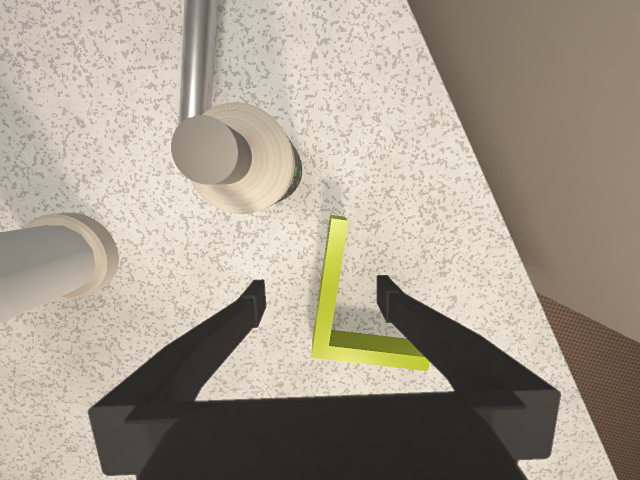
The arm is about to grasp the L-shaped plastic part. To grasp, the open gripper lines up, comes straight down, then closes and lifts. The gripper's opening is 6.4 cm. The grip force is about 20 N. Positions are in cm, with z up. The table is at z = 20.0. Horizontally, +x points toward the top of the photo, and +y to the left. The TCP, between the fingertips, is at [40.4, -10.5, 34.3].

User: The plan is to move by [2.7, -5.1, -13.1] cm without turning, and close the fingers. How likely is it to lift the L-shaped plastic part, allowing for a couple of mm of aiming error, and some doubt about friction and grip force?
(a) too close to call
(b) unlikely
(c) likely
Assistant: b

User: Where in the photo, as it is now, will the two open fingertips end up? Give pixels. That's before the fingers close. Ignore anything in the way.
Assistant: [338, 218] and [400, 216]
